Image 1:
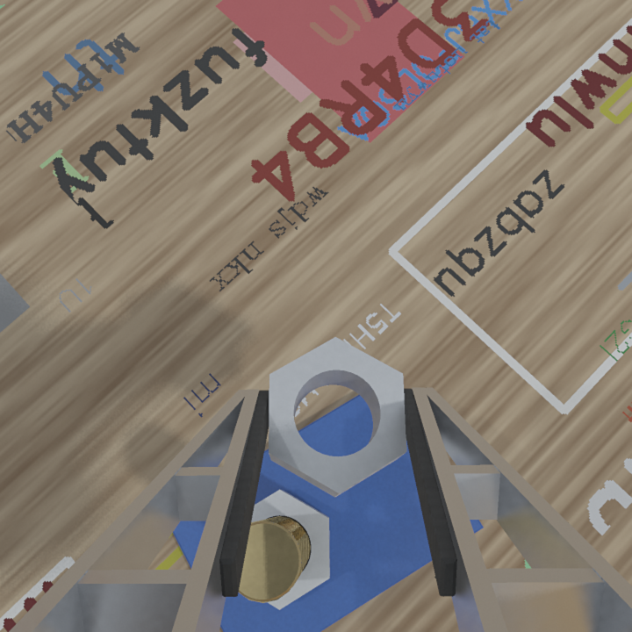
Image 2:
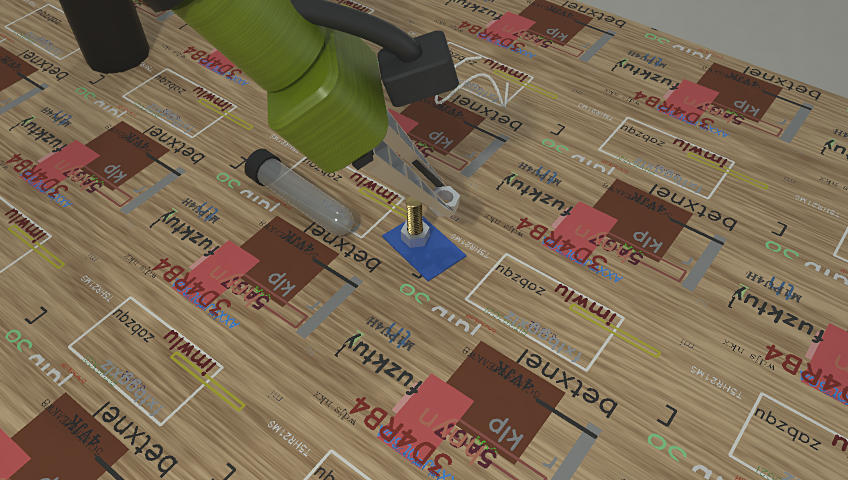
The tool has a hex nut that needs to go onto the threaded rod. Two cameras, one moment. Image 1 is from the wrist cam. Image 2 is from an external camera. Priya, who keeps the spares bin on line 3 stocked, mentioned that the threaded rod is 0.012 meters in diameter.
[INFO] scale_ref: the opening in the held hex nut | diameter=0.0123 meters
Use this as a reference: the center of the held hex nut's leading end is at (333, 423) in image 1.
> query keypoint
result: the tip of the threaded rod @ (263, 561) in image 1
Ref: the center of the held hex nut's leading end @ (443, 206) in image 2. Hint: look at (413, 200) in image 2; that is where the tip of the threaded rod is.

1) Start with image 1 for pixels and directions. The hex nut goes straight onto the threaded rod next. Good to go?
Not yet. Swing the hex nut's rear end 3° left and 2° down in the image, pivoting on its leading end. Move the hex nut 11 mm left and 20 mm down in the image. Then push it straight on.
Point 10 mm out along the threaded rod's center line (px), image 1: (255, 566)
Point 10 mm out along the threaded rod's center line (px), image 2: (413, 191)
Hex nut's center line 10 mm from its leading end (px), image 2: (444, 196)
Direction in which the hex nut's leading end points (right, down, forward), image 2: [-0.03, 0.62, 0.79]
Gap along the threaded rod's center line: 2 mm
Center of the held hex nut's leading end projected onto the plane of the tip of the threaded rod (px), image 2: (443, 208)
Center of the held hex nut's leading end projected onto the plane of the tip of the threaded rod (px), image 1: (333, 425)
